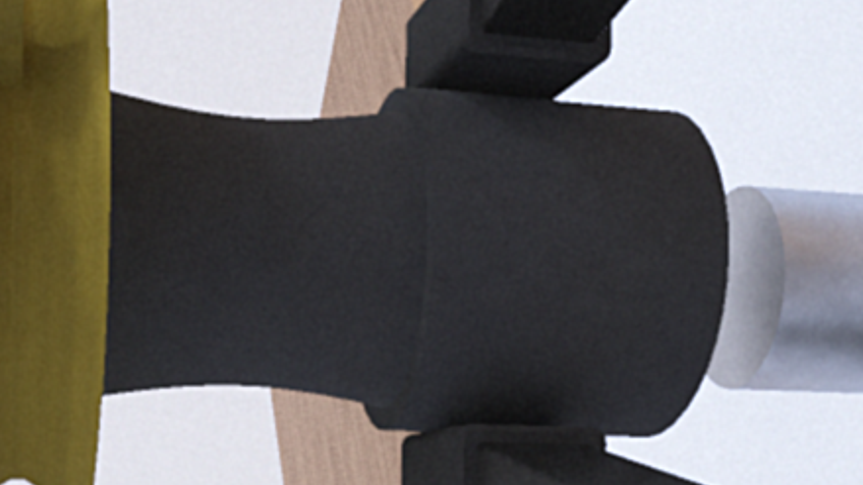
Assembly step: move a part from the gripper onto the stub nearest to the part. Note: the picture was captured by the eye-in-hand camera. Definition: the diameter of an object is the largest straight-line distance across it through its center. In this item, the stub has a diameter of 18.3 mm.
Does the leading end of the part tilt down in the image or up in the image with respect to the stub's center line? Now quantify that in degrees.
0°
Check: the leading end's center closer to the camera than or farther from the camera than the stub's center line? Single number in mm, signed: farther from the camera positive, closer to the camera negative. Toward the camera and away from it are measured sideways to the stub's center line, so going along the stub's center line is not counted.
-3
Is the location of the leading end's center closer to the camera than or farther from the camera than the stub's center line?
Closer
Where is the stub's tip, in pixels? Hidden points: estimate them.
(733,288)
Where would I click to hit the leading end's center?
(654,277)
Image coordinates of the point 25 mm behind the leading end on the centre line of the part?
(375,261)
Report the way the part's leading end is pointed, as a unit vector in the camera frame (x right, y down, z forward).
[0.97, 0.01, 0.25]
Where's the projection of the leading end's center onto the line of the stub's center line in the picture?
(639,283)
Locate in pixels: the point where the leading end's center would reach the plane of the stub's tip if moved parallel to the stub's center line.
(751,282)
